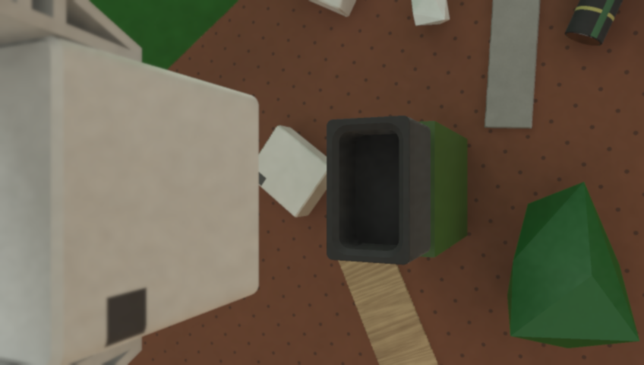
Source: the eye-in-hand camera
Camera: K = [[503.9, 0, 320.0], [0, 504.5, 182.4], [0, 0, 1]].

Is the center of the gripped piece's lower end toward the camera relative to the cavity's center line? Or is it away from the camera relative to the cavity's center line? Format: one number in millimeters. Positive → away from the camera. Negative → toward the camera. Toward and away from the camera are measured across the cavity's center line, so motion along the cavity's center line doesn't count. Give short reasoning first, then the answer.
Leading end at [221, 194], cavity at [366, 190]
Gap along the axis ≈ 84.1 mm
Pushed straight in, it lands at [361, 189]
Its miss has a component of 5.1 px away from the camera
Scale that way ≈ 2.69 px/mm
Offset = 5.1 / 2.69 = 1.9 mm
Answer: 1.9

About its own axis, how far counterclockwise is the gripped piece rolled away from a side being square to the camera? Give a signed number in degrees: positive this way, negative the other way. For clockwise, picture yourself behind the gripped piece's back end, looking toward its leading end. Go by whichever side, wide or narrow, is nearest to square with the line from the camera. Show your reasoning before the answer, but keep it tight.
Across its leading end, its midline runs from [221, 102] to [221, 286]
Square to the camera, that would run from [218, 102] to [224, 286]
So it's rolled about 2° clockwise
Answer: -2

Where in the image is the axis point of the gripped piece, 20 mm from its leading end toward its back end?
[149, 197]

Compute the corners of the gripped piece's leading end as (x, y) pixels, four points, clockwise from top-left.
[187, 105], [257, 99], [257, 290], [187, 283]

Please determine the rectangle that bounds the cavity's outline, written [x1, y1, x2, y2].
[336, 127, 397, 252]

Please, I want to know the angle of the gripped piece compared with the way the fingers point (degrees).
0

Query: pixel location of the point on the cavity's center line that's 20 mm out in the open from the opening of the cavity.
[345, 190]

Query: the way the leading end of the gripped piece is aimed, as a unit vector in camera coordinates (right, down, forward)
[0.41, 0.00, 0.91]
